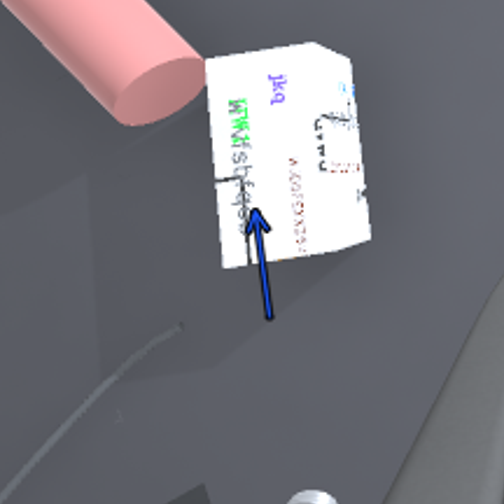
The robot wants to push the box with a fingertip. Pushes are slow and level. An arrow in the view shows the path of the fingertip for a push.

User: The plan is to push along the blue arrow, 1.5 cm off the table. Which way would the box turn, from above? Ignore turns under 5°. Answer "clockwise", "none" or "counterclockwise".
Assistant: clockwise
